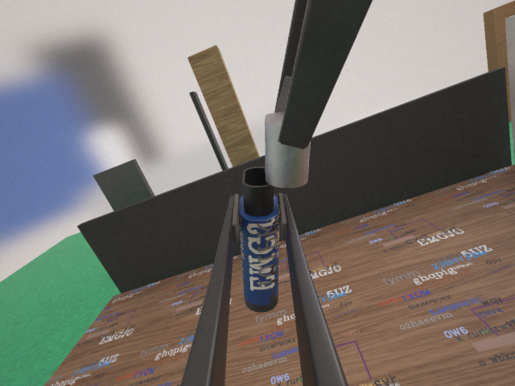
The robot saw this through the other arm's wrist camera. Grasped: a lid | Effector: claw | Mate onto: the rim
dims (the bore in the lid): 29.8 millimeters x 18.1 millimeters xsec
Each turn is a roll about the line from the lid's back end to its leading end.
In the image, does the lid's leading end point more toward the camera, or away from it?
away

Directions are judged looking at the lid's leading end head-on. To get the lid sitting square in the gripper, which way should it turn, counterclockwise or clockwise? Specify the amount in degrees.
clockwise, 3°
